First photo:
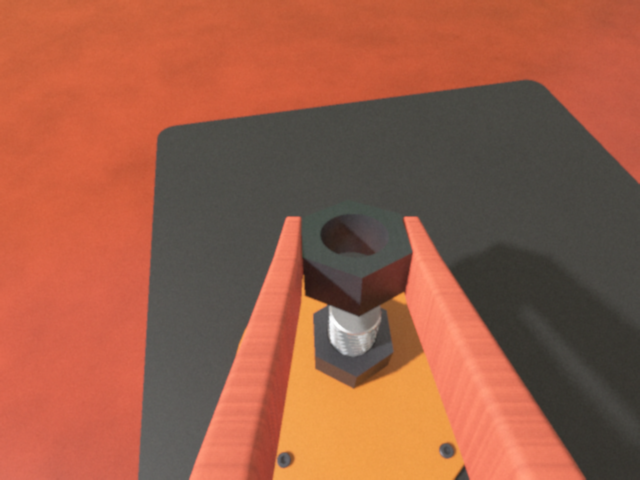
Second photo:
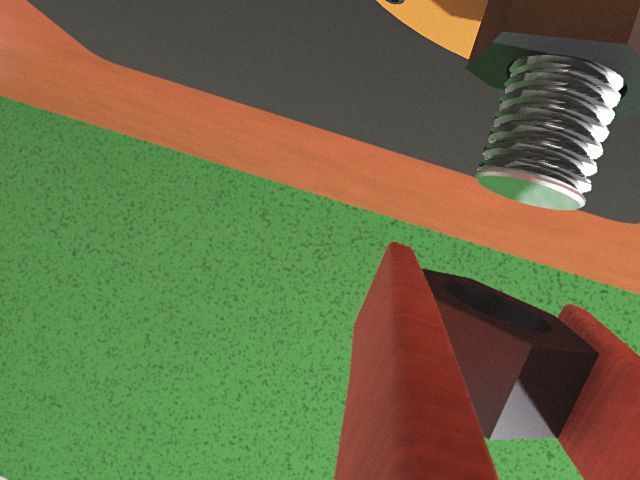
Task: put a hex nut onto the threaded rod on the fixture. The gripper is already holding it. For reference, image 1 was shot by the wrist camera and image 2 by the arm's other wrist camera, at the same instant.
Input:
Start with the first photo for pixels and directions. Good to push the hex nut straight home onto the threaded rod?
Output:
No. Swing the hex nut's rear end 3 deg to the right and 13 deg nearer to the camera, pivoting on its leading end. Move the hex nut 3.0 mm to the right and 2.6 mm nearer to the camera. Then push it straight on.
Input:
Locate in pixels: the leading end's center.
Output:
(352, 273)
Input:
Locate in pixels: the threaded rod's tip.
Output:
(355, 309)
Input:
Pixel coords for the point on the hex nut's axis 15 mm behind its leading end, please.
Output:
(353, 239)
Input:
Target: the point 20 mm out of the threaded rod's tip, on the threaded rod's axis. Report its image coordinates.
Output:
(360, 282)
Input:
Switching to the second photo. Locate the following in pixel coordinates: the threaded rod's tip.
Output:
(527, 193)
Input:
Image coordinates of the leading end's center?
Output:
(496, 305)
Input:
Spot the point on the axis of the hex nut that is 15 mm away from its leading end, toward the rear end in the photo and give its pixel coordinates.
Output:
(465, 376)
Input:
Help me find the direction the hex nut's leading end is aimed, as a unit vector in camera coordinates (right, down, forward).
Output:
[0.33, -0.92, -0.20]
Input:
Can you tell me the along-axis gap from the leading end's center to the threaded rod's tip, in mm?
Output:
20.9 mm
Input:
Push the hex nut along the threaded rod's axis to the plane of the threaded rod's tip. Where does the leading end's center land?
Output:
(531, 199)
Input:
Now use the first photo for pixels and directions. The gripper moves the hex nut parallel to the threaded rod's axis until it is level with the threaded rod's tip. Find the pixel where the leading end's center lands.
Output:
(348, 302)
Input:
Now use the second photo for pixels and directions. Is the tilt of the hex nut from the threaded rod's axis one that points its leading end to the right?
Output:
yes
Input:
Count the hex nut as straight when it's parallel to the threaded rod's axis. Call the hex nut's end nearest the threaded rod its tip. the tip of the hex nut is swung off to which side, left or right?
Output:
right
